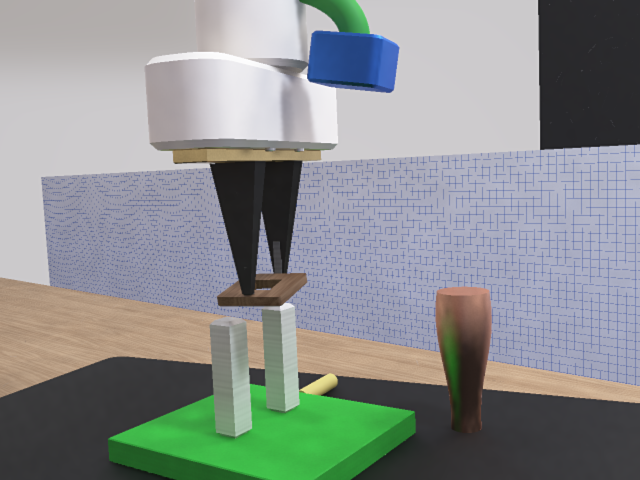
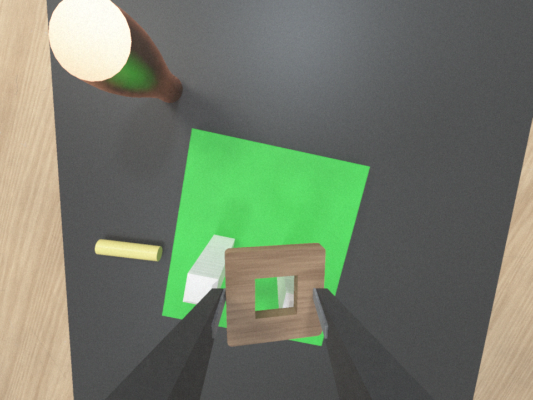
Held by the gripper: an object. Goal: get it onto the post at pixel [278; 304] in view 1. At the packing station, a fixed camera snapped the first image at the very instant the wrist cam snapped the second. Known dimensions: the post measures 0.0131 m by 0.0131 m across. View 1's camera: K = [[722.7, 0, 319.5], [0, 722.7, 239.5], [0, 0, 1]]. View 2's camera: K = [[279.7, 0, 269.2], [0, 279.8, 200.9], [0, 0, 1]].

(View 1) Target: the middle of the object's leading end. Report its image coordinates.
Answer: (263,293)
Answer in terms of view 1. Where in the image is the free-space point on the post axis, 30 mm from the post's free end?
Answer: (275,250)
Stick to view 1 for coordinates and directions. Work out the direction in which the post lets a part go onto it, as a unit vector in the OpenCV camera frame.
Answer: [0.04, 0.99, 0.10]
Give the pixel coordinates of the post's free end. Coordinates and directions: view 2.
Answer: (199,292)
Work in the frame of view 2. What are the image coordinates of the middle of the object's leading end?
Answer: (273,290)
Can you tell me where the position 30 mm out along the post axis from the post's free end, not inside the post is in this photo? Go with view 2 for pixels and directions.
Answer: (175,340)
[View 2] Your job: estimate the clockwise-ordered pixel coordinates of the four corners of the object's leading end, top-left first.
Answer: (224,248), (320,242), (317,327), (227,338)
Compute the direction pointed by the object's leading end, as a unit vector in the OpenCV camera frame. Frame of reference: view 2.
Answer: [-0.18, -0.19, 0.96]
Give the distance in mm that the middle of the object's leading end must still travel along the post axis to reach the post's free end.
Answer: 11.4 mm
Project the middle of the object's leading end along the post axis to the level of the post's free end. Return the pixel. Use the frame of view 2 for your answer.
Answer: (273,276)
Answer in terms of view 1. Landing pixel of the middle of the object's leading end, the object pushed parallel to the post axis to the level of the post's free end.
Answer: (265,315)
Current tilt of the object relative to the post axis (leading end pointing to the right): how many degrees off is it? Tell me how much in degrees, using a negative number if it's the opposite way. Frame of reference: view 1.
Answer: 6.1
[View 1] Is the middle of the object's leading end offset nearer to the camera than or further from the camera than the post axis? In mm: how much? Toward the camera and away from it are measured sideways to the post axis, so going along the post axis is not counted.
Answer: Nearer, 30.7 mm
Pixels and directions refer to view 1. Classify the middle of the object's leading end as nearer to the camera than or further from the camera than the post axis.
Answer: Nearer
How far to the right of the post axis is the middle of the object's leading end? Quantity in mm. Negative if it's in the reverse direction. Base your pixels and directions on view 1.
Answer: -7.2
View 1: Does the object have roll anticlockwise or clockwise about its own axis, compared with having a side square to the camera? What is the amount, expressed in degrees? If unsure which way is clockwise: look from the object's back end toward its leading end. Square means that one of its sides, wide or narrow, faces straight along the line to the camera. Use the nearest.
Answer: Clockwise, 28.4°
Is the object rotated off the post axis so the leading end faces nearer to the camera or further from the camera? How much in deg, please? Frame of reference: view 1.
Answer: Further, 8.7°
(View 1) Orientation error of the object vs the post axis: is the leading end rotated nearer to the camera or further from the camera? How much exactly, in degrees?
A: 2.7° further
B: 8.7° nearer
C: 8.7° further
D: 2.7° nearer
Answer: C
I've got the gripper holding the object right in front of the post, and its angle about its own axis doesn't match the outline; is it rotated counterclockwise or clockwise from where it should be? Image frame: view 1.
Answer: It's rotated 12.0° counterclockwise from where it should be.
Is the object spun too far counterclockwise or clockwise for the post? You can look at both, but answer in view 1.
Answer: Counterclockwise
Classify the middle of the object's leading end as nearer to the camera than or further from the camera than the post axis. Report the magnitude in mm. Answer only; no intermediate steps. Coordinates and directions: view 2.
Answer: Nearer, 14.6 mm
